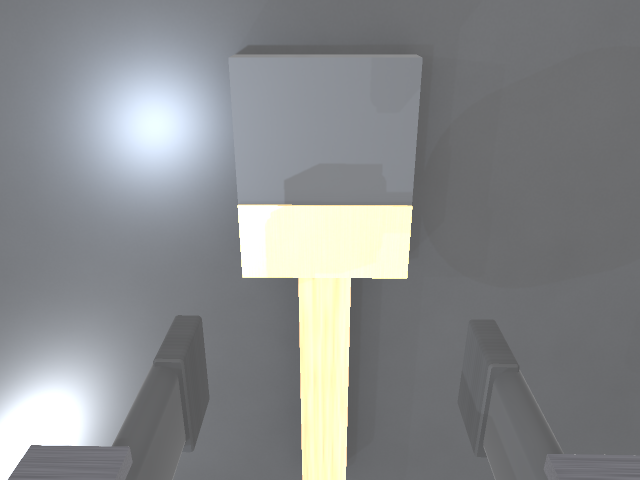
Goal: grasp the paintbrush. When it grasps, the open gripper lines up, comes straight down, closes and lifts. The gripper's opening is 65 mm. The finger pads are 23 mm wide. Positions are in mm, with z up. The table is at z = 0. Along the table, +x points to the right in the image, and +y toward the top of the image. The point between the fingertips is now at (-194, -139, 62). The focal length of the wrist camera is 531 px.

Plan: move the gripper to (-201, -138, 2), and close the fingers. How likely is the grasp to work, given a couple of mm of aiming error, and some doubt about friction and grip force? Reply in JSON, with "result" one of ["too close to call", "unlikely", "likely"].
{"result": "too close to call"}

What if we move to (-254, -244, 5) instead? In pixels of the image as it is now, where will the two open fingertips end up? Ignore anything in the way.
(119, 476) and (268, 479)
